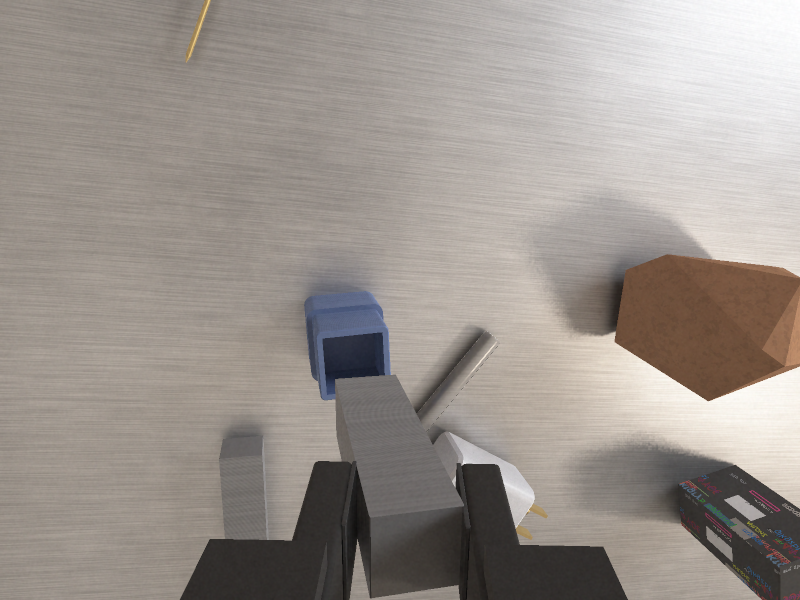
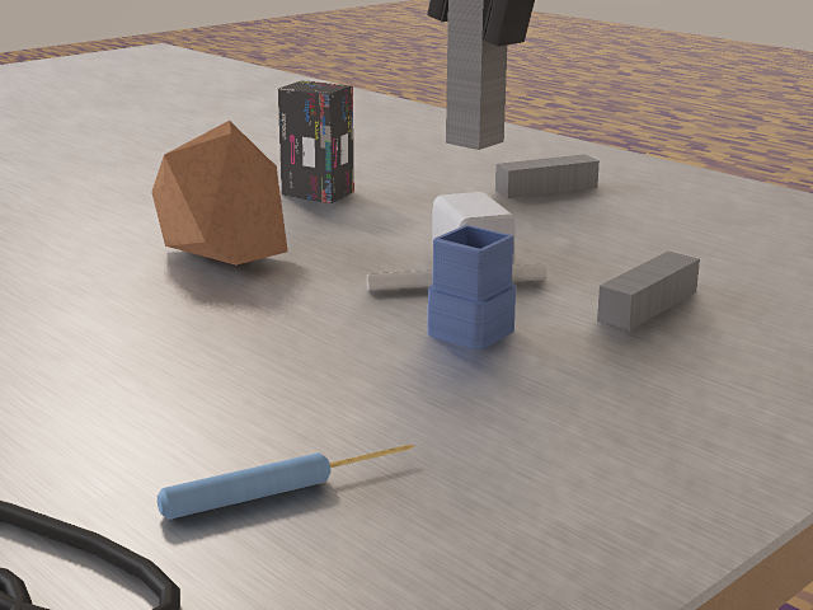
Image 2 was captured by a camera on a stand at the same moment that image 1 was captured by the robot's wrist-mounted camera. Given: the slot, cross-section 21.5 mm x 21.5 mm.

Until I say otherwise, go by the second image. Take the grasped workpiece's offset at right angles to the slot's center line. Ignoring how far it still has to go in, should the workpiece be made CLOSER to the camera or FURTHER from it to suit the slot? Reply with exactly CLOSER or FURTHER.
FURTHER
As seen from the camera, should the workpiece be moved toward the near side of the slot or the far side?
far
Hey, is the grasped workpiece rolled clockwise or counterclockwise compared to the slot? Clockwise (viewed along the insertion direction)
Clockwise
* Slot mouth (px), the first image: (354, 363)
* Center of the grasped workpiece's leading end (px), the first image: (365, 404)
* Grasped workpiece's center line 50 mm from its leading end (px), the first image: (402, 509)
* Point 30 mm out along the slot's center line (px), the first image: (367, 398)
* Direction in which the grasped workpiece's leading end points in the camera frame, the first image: [-0.20, -0.25, 0.95]
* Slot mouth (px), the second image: (473, 237)
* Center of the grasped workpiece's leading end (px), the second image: (474, 142)
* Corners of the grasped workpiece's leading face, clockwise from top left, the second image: (445, 143), (470, 135), (503, 142), (478, 150)
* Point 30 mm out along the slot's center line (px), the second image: (475, 170)
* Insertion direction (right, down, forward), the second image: [-0.01, 0.93, 0.38]
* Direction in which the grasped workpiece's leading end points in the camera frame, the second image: [-0.01, 0.93, 0.38]
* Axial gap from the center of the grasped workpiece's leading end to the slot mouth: 43.0 mm
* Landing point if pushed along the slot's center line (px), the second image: (472, 240)
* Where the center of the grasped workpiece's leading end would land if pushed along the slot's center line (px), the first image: (348, 353)
